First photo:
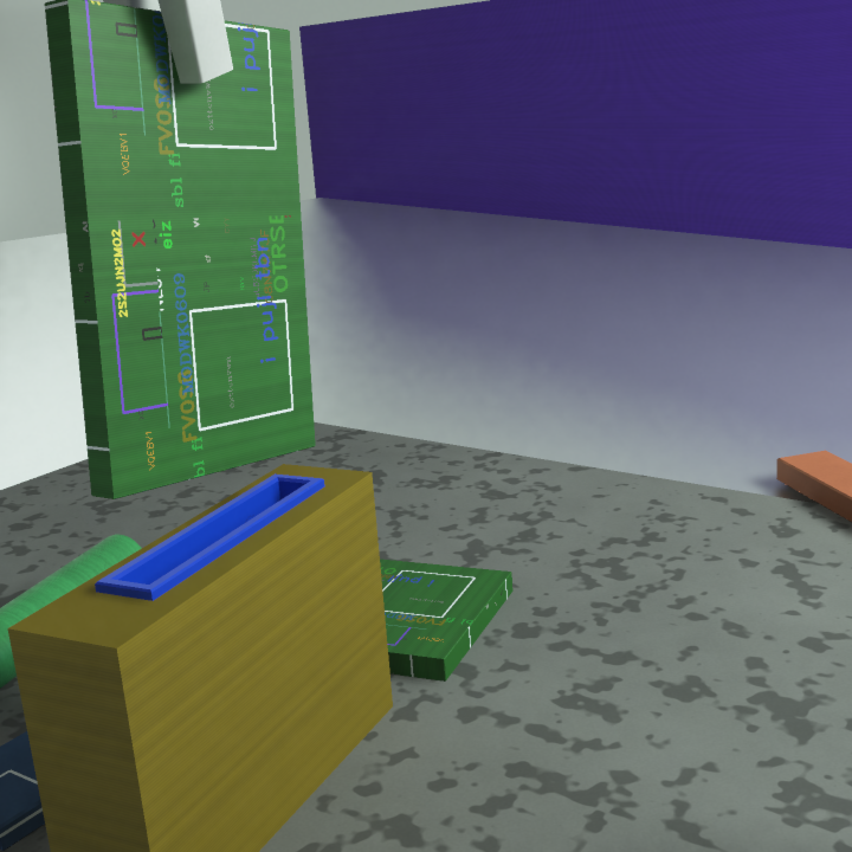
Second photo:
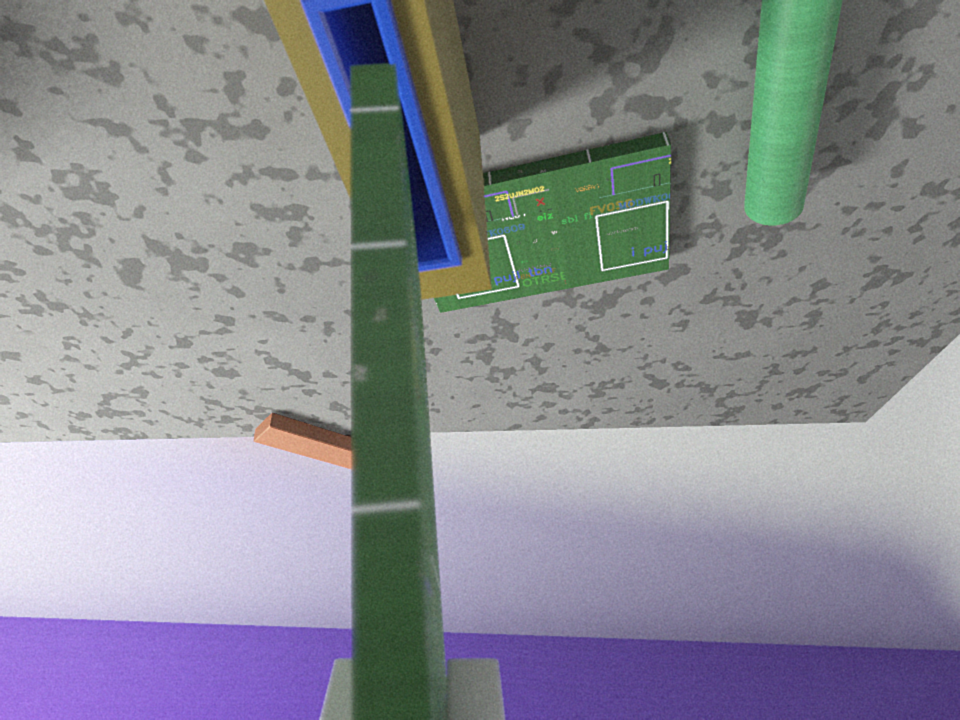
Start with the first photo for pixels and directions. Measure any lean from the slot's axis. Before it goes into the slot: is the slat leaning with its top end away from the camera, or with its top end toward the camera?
away
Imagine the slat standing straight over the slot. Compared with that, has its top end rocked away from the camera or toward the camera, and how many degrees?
Away from the camera, 7 degrees.
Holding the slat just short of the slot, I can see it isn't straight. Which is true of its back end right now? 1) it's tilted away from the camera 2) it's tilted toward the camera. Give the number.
1
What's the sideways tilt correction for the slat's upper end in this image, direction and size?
Left, 3°
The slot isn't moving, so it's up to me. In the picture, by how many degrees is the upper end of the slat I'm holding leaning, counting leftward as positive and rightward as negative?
-3°
